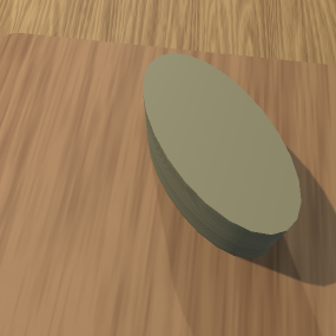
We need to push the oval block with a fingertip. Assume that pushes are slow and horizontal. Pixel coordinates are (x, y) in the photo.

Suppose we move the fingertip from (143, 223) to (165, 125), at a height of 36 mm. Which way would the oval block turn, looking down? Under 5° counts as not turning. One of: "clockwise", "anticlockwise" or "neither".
clockwise
